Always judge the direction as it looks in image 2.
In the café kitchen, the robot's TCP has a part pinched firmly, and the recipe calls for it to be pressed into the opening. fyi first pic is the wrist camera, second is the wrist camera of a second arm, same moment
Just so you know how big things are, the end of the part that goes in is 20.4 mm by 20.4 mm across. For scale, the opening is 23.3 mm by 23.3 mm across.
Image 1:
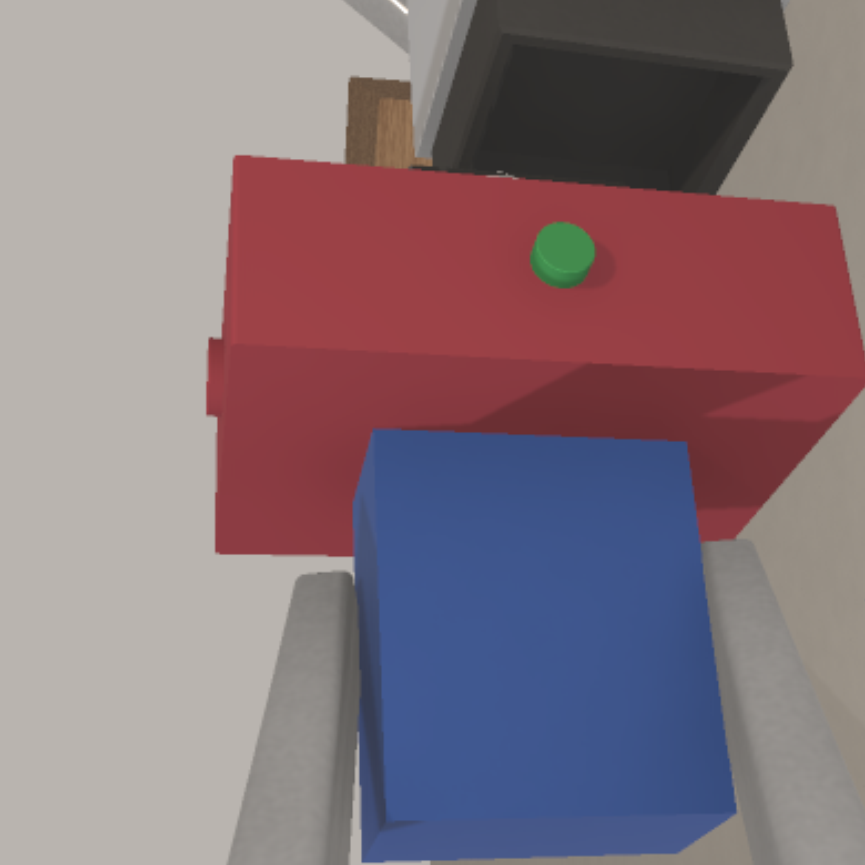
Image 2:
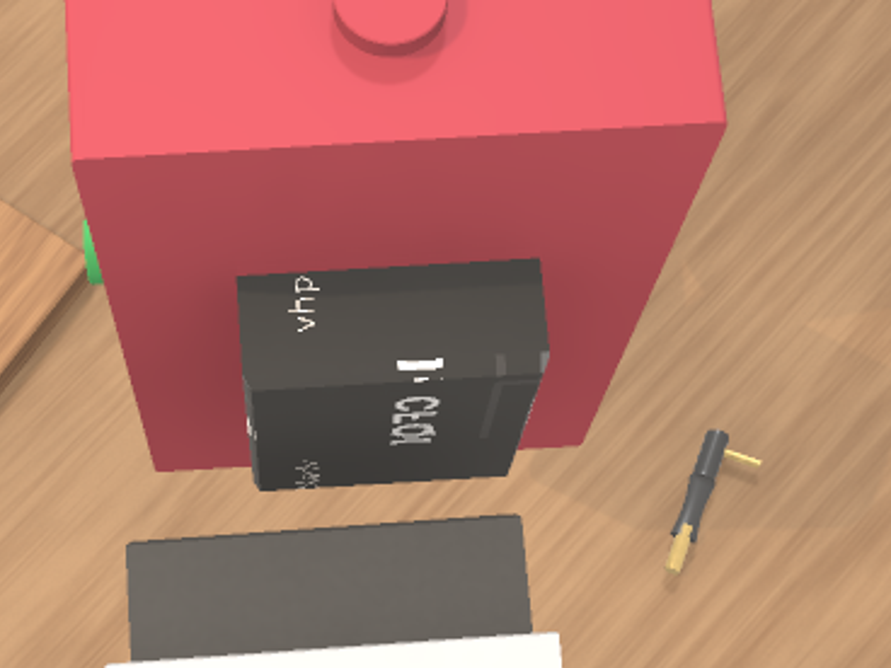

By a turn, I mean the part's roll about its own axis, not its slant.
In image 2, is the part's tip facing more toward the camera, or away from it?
Toward
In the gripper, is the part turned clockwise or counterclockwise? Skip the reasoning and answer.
Counterclockwise
